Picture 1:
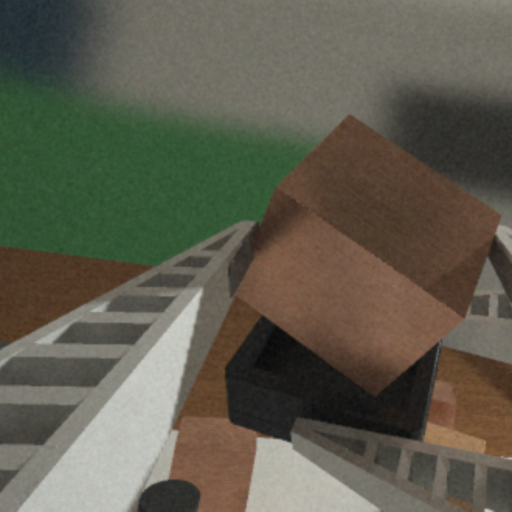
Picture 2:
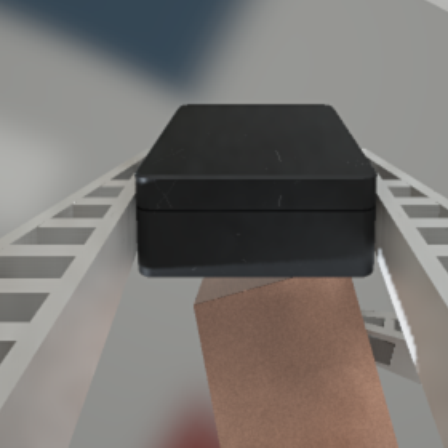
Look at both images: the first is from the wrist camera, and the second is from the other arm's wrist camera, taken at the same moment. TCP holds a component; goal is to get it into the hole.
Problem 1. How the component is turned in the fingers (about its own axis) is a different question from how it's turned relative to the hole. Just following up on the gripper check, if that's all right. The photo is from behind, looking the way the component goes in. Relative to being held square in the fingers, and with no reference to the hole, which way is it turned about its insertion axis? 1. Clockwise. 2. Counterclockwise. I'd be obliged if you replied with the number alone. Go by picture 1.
1
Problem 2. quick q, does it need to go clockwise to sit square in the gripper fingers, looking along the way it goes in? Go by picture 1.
no
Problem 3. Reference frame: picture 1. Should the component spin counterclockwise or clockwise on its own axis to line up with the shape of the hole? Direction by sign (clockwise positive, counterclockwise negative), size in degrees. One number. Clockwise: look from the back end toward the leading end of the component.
-7
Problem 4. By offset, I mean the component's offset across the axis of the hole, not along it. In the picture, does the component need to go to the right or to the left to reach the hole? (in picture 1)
It needs to go to the right.
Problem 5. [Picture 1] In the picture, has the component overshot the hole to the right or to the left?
It has overshot to the left.
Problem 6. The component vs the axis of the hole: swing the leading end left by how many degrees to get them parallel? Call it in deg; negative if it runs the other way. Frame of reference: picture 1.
-18
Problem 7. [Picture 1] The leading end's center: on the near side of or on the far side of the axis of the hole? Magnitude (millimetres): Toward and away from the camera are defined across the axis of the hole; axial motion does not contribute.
1.0 mm to the near side
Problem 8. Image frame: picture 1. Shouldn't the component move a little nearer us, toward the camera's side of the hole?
No
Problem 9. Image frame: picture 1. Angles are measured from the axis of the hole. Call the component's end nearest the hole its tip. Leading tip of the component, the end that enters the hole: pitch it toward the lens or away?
Toward the lens
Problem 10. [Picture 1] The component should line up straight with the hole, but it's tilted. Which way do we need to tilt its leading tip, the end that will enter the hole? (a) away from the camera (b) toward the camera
b
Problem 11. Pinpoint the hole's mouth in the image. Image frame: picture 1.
(342, 341)
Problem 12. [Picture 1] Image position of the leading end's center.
(333, 298)
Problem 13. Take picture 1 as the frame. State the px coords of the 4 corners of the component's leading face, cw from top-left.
(299, 218), (419, 302), (374, 397), (233, 293)
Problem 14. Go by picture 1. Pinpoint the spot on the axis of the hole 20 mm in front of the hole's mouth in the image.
(344, 299)
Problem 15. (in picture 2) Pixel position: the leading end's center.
(263, 271)
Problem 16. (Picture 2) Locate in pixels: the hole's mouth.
(255, 210)
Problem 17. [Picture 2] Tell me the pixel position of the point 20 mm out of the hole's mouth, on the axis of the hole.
(255, 273)
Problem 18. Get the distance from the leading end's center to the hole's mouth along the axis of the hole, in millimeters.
21.5
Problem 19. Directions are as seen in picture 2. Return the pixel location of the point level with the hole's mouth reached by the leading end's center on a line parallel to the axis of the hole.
(263, 205)
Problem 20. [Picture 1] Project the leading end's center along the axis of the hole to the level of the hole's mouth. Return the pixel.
(331, 343)
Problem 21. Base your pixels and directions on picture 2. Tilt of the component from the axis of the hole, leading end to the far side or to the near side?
far side
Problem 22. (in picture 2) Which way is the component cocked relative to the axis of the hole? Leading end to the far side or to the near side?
far side
